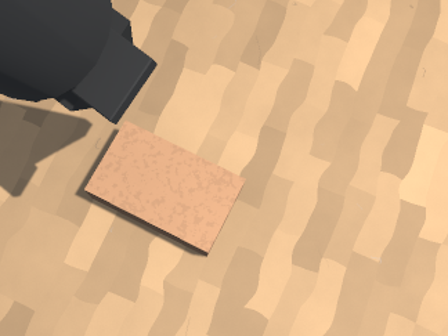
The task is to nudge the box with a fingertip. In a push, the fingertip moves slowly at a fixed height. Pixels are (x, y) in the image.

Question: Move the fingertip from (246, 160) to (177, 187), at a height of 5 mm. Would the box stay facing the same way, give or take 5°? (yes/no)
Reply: no
